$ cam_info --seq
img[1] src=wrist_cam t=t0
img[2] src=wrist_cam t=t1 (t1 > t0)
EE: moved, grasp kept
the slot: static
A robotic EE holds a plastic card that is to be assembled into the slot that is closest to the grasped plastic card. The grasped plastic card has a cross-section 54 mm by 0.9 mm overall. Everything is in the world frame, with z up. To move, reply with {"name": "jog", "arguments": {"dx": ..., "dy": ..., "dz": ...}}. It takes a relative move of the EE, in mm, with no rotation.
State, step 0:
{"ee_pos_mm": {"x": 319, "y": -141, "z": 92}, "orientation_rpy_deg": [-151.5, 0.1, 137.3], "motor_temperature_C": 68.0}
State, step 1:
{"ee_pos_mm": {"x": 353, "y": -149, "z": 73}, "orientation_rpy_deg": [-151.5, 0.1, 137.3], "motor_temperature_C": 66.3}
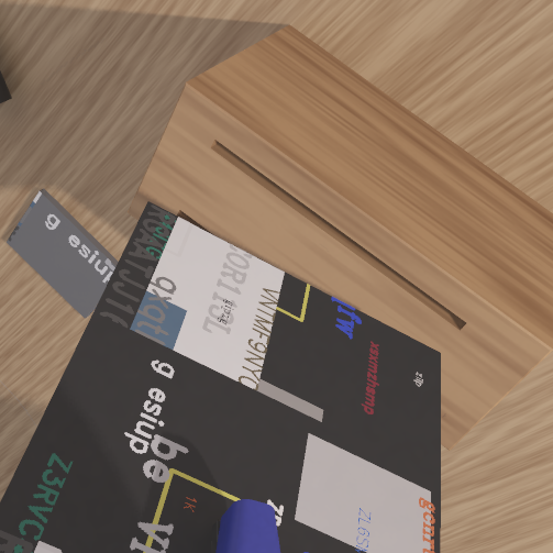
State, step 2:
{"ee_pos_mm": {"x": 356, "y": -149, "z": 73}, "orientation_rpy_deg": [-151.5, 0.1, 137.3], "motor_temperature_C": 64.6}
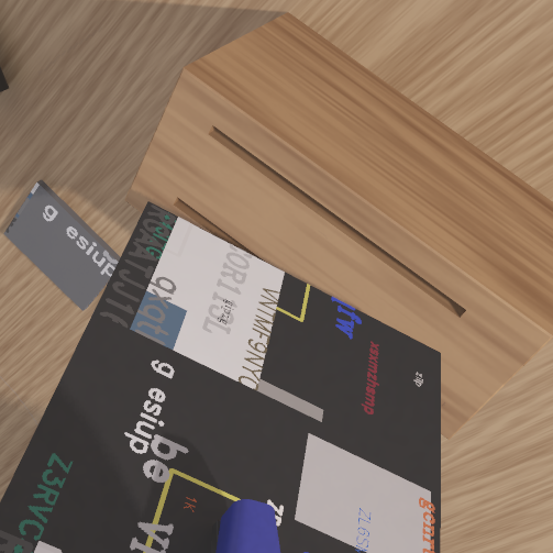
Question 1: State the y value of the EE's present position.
-149 mm
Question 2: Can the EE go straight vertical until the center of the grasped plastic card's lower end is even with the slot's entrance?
{"name": "jog", "arguments": {"dx": 0, "dy": 0, "dz": -18}}
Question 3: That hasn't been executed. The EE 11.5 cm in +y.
{"name": "jog", "arguments": {"dx": 0, "dy": 115, "dz": 0}}
